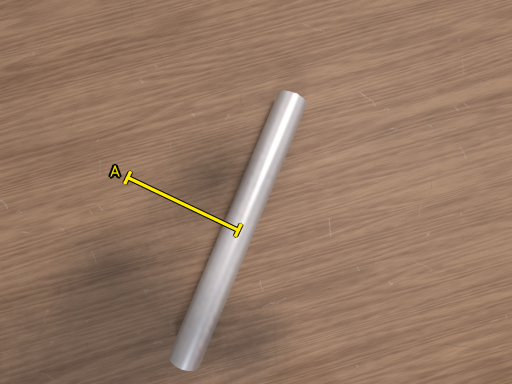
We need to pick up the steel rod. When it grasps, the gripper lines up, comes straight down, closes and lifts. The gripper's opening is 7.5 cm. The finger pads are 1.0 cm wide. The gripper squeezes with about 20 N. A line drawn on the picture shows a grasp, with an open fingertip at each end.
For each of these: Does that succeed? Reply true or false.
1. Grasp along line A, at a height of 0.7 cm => false
